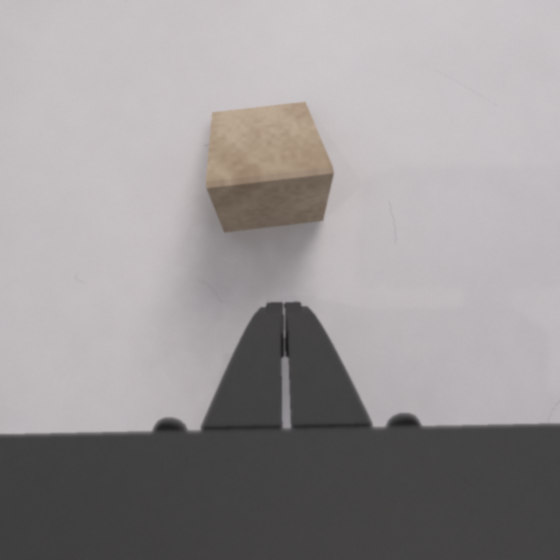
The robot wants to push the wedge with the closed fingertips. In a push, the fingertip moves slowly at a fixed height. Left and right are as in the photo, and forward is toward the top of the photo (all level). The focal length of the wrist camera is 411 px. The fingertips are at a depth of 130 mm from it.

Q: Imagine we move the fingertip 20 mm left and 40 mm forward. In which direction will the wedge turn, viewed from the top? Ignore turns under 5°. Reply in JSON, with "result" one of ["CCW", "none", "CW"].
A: {"result": "CW"}

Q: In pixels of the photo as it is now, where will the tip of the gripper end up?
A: (225, 196)

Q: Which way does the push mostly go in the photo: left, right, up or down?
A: up

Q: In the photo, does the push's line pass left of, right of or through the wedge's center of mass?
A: Left of it
